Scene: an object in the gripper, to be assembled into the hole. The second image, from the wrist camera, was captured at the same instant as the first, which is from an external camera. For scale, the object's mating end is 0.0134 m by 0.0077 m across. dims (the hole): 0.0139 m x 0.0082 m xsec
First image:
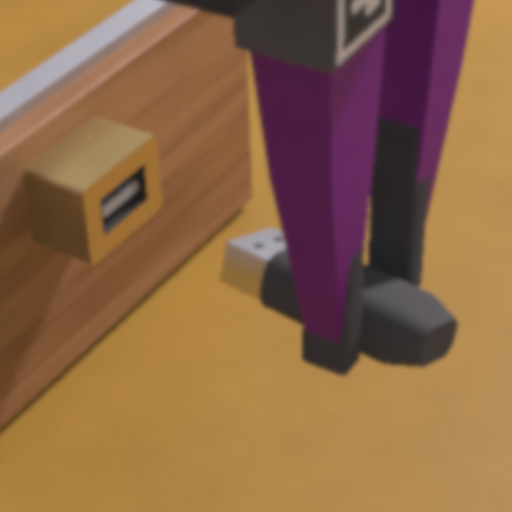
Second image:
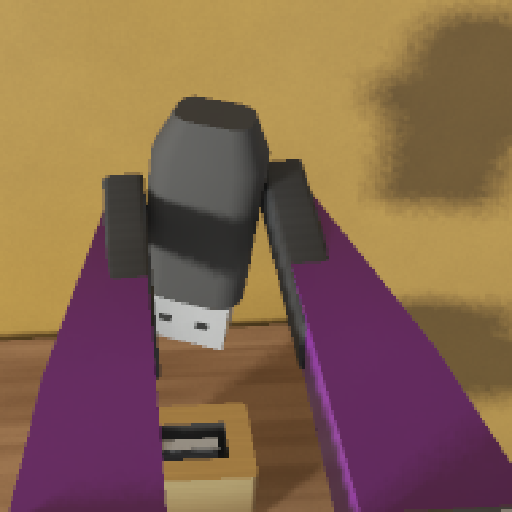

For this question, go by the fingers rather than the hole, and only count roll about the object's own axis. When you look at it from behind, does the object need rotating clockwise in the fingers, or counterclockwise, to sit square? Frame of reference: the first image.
counterclockwise
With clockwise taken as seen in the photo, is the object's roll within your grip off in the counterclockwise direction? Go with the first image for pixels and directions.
No
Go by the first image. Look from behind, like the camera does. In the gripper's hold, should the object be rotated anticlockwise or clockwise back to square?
It should be rotated anticlockwise by 18 degrees.
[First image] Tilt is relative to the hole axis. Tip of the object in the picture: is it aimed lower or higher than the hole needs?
higher
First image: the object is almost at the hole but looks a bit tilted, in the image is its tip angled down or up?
its tip is angled up.
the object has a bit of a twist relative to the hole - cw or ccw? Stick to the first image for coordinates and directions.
cw
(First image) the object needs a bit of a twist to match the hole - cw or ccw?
ccw
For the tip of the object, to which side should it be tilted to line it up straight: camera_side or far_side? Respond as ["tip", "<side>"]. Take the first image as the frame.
["tip", "camera_side"]
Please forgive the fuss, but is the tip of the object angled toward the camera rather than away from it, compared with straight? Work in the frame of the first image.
No
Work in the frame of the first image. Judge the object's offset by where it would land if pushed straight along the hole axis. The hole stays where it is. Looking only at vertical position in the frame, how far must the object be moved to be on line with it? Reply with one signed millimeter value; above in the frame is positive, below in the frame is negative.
+1.9 mm
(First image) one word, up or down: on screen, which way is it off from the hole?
down
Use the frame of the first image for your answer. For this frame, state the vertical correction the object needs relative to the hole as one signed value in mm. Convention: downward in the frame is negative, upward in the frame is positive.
+1.9 mm
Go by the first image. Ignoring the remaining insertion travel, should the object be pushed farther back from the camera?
No.
